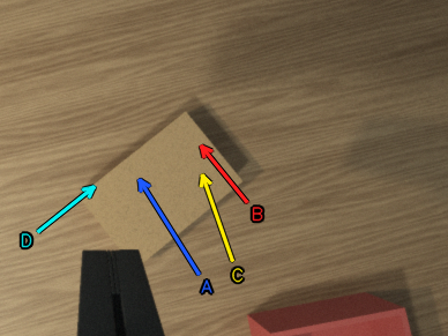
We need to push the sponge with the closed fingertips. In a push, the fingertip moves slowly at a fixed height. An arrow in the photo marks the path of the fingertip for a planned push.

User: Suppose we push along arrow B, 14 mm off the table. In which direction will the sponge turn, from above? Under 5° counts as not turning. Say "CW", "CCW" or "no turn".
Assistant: CCW
